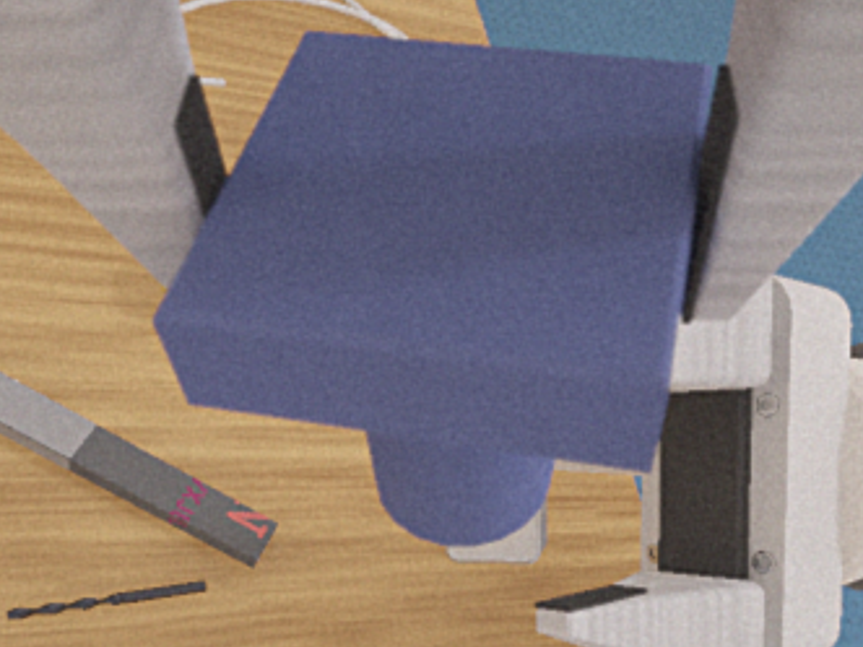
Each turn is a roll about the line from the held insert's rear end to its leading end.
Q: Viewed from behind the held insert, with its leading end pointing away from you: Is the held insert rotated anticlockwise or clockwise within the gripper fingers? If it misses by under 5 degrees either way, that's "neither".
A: clockwise

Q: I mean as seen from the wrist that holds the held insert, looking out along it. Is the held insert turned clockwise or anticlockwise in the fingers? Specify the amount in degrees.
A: 10 degrees clockwise
